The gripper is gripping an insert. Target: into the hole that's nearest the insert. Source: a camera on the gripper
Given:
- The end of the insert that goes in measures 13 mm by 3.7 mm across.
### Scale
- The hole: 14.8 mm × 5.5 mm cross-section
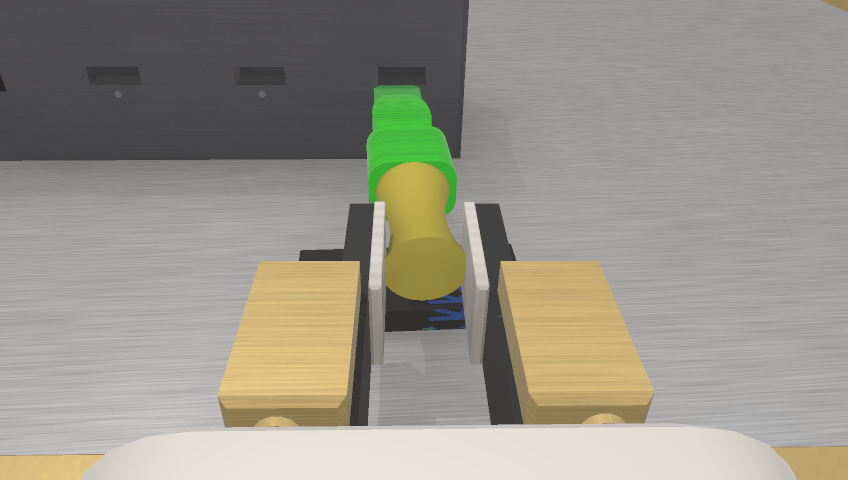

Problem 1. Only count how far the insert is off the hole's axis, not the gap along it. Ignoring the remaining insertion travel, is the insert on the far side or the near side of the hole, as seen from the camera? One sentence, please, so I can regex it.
It is on the far side.
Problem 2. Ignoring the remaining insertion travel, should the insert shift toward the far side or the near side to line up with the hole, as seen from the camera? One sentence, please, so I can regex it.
It should shift toward the near side.
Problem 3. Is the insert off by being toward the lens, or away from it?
Away from the lens, 1.6 mm.
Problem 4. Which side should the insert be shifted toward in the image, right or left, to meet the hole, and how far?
Right, 2.1 mm
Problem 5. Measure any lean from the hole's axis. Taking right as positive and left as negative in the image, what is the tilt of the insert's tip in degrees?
-2.9°
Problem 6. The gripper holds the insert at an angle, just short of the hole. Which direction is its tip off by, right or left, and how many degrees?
Left, 2.9 degrees
